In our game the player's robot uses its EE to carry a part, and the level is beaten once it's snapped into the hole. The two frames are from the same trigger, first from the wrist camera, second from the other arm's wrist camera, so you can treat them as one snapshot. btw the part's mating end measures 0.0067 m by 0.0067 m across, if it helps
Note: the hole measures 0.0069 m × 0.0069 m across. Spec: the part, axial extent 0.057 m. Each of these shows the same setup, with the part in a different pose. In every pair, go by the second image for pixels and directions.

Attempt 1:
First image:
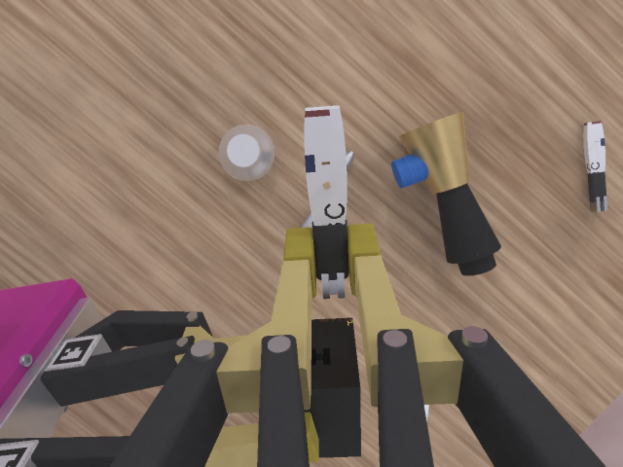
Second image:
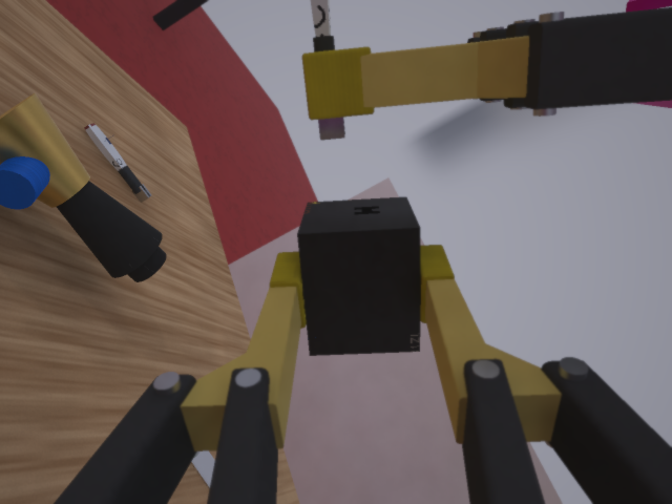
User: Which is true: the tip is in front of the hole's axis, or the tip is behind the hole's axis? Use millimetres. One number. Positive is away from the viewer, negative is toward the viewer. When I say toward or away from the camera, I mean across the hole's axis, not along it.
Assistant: 5.8
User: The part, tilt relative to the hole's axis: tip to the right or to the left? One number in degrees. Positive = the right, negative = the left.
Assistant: 2
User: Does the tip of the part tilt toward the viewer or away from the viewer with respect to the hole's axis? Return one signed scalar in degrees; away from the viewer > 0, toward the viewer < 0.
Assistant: 1
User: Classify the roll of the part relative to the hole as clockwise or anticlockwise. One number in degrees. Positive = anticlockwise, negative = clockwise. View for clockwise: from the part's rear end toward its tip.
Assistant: 0
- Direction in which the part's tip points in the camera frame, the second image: [0.09, 0.92, 0.37]

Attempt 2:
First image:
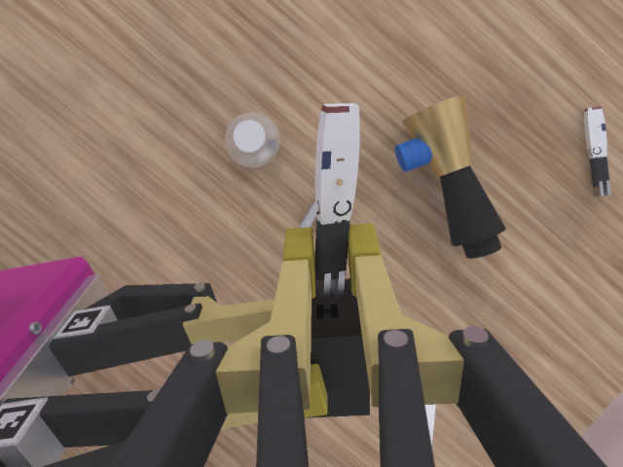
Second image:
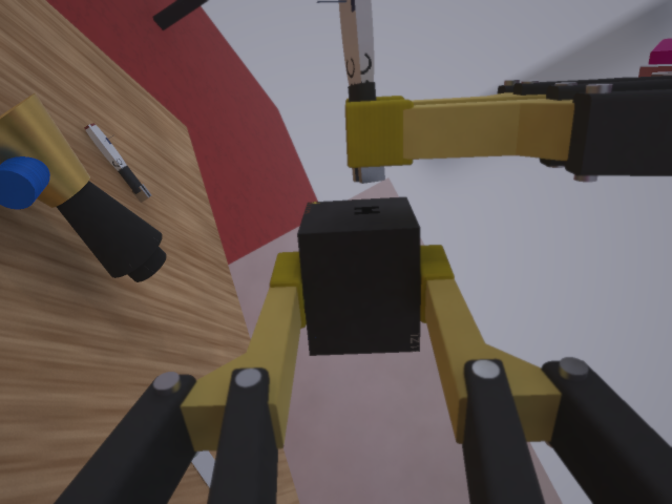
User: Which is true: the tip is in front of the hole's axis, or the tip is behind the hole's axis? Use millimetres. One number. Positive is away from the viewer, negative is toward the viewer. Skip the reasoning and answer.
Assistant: 1.0
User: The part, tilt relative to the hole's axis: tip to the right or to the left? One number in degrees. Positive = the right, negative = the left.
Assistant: 2
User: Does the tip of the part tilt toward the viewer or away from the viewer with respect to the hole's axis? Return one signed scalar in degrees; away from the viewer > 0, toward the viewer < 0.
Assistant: -6
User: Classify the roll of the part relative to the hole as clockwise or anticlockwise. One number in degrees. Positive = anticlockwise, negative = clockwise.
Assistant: 22
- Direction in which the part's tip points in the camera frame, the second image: [0.10, 0.96, 0.26]

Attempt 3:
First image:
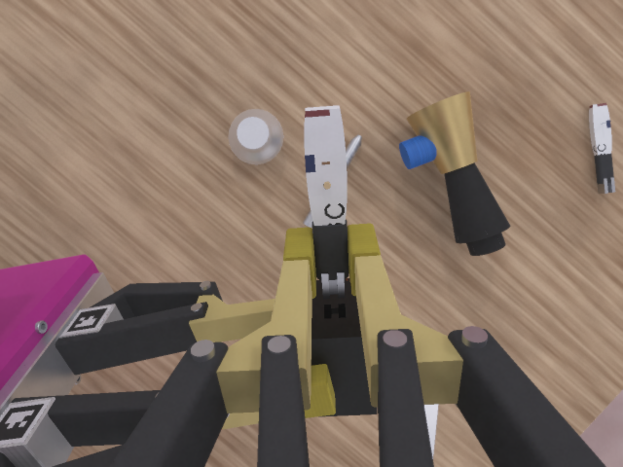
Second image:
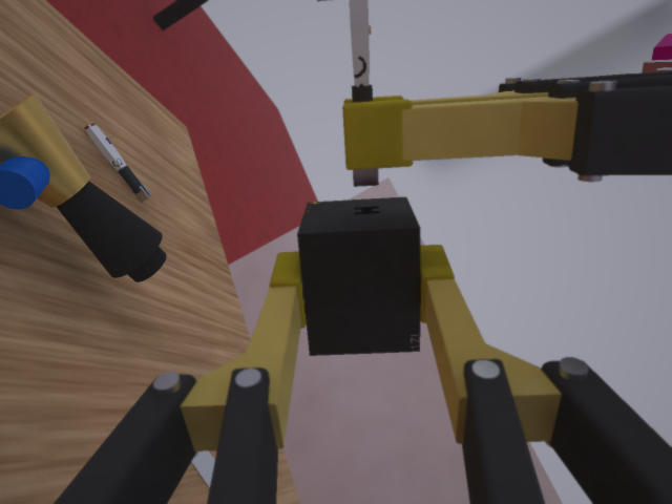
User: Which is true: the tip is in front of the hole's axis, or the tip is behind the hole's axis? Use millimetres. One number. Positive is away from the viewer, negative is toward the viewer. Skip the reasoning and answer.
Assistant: 0.0
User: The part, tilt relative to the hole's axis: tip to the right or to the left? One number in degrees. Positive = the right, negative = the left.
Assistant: 0
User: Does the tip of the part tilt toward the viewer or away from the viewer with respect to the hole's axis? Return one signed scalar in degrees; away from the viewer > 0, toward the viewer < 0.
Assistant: 0
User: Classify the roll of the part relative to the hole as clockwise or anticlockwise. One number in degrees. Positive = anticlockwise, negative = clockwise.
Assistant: 0
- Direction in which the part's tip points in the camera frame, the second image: [0.06, 0.93, 0.37]
